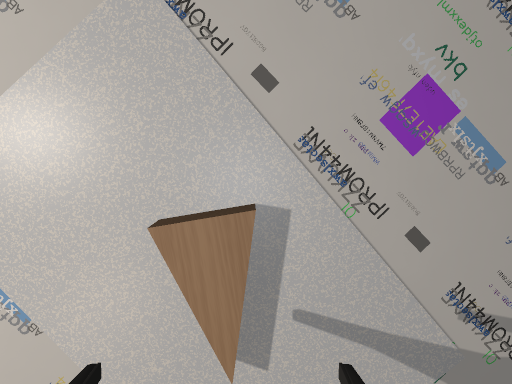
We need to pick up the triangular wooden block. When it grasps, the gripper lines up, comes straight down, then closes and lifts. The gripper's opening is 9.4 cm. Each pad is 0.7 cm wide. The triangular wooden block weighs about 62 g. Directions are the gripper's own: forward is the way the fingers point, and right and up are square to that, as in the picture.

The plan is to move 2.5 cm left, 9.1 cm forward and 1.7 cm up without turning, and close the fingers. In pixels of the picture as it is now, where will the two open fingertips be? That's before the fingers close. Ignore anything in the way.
[120, 259] and [265, 260]

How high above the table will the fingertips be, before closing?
1.4 cm

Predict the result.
It's held firmly, and lifts cleanly.
